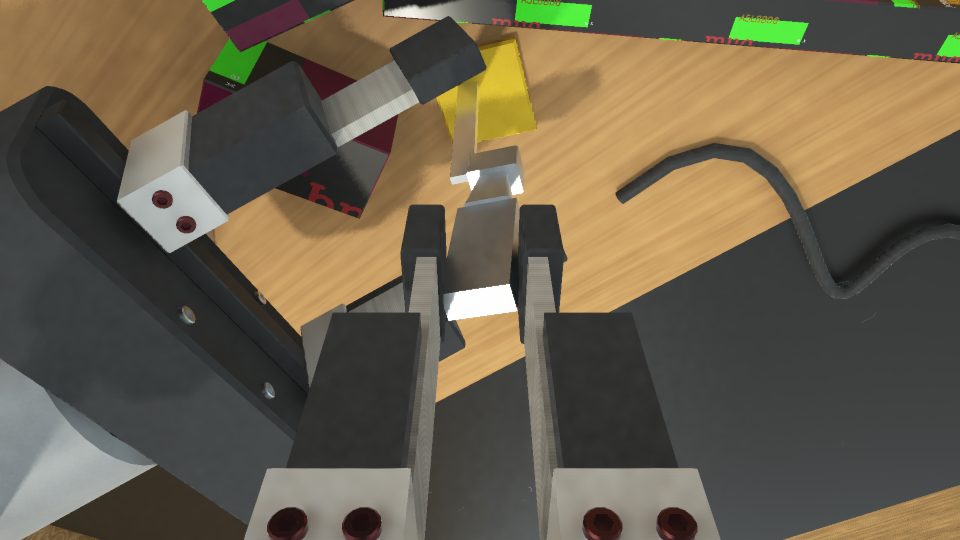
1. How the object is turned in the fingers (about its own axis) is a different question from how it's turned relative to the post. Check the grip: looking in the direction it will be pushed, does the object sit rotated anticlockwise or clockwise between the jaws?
It sits rotated anticlockwise between the jaws.
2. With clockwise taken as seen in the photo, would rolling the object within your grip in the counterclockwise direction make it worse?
Yes
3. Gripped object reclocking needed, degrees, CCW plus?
-14.8°
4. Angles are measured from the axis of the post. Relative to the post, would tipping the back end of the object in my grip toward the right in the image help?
Yes
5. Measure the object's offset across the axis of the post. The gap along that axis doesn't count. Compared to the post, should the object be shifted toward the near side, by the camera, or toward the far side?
Toward the far side, 7.4 mm.
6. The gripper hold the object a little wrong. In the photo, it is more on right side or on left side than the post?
Right side
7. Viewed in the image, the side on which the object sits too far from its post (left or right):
Right
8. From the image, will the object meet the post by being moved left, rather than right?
Yes
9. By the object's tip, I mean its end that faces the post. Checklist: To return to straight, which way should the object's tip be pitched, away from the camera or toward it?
The tip should be pitched 7.1° toward the camera.
